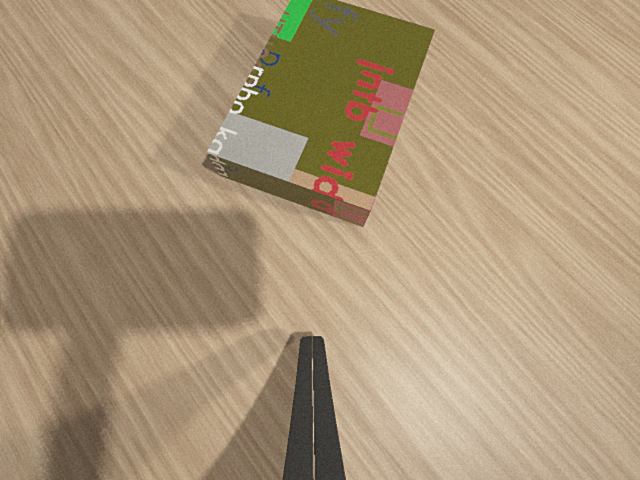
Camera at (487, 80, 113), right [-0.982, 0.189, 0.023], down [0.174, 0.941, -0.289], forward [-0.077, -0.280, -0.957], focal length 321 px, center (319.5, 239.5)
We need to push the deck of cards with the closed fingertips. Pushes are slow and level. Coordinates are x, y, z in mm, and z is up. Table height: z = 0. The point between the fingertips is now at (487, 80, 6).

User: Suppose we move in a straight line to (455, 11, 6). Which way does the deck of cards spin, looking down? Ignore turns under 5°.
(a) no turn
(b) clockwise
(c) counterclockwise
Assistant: c

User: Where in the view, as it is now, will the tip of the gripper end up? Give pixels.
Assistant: (361, 138)

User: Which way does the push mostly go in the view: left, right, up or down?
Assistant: up

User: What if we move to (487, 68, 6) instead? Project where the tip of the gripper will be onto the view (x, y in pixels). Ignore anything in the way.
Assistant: (305, 300)

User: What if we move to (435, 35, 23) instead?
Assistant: (444, 159)
